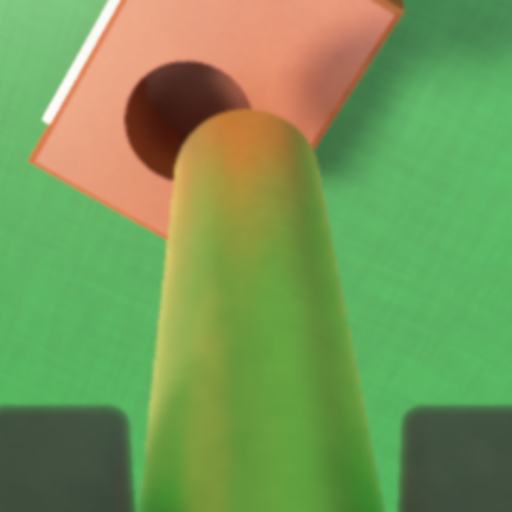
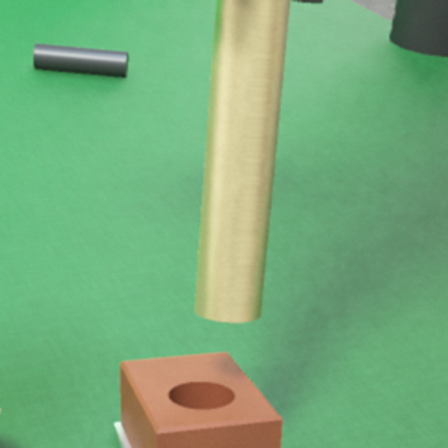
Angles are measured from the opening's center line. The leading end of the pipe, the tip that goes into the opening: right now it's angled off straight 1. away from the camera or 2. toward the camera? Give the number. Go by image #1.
1
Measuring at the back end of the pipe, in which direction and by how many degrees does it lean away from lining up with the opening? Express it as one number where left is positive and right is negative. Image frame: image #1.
-5°
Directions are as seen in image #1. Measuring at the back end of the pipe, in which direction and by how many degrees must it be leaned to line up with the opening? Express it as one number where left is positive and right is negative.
+5°
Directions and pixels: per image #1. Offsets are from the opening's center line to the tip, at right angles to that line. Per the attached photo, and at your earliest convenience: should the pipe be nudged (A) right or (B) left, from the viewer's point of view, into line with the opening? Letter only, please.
B
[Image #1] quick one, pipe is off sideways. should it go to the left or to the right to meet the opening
to the left
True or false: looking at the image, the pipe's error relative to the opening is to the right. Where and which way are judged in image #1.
True
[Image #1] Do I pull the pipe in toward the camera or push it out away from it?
Push it out away from the camera, 3.1 mm.
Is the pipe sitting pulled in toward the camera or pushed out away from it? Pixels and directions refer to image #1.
Pulled in toward the camera, 3.1 mm.
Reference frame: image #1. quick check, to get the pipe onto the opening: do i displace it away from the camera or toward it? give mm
away from the camera, 3.1 mm
